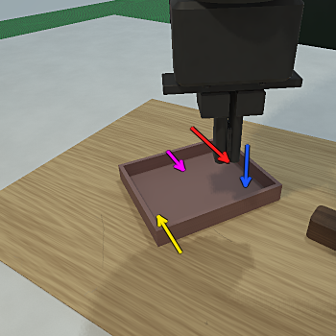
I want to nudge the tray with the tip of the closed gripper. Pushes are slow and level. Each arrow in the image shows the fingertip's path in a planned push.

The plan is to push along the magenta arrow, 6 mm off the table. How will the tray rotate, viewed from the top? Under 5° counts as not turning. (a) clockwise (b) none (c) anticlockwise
b
